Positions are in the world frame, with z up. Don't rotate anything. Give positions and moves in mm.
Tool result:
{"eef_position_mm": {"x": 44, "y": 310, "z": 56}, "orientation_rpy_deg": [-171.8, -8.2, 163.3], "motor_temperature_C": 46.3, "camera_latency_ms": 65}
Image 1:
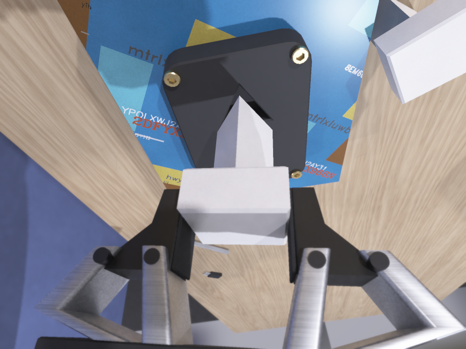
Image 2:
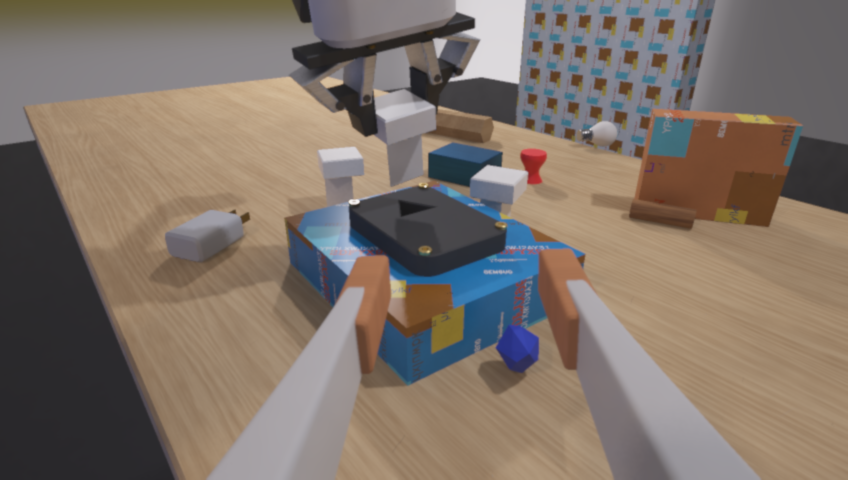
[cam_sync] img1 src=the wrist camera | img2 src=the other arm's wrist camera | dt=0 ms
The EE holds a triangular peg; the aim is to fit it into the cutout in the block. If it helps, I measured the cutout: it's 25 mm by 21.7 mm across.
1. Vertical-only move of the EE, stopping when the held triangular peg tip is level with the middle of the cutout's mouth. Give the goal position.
{"x": 44, "y": 310, "z": 39}
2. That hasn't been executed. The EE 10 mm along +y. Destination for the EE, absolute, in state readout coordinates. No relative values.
{"x": 44, "y": 320, "z": 56}
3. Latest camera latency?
65 ms
